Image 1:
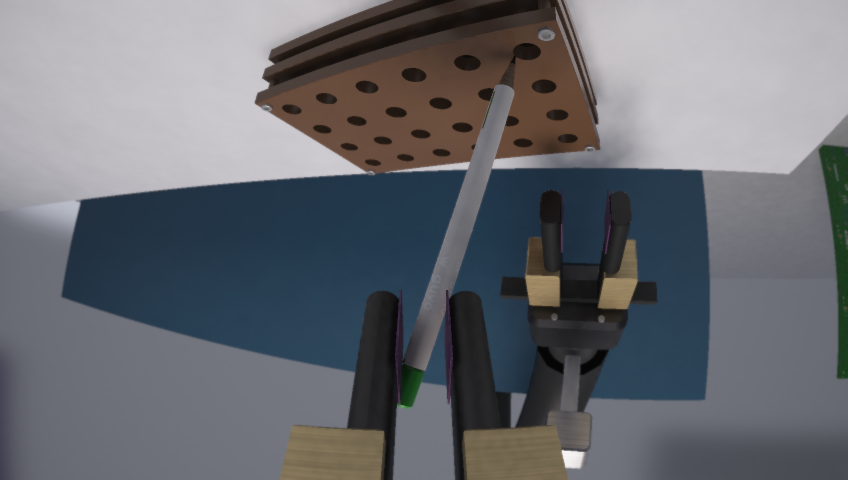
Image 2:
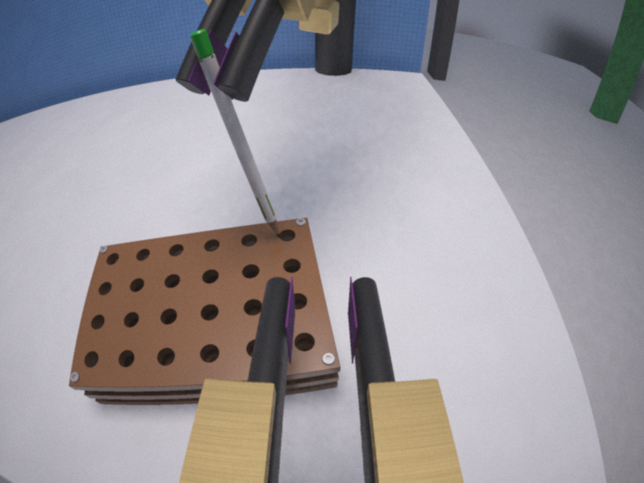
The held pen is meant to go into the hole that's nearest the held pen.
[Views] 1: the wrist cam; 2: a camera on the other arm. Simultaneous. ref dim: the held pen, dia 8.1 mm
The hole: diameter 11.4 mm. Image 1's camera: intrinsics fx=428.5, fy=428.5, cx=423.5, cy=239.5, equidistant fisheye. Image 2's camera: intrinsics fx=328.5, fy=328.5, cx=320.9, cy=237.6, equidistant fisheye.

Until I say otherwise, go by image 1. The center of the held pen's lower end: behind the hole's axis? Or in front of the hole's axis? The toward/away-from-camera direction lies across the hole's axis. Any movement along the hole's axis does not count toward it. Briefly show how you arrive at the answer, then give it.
Image 1: leading end at (514, 56), hole at (526, 51)
Image 2: leading end at (279, 237), hole at (287, 235)
Let g be the gap along the axis, d the offset away from image 1's camera, and s the offset to the right in image 1
s ≈ -4.9 mm
In image 1 it looks 2.1 mm out along the axis: 0.78 g + 0.63 d + 0.01 s = 2.1
In image 2 it looks -1.1 mm out along the axis: 0.68 g - 0.71 d - 0.2 s = -1.1
Solving: g = 0.2 mm, d = 3.1 mm
So: behind
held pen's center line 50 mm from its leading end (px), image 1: (482, 160)
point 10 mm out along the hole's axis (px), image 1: (527, 71)
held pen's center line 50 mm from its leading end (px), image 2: (254, 178)
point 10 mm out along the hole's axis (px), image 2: (286, 225)
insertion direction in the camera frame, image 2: [0.00, 0.67, 0.74]
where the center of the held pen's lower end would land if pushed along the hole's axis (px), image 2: (279, 238)
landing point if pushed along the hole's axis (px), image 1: (514, 56)
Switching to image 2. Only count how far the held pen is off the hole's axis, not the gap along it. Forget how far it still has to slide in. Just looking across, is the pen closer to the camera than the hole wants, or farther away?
closer
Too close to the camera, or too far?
Too close.
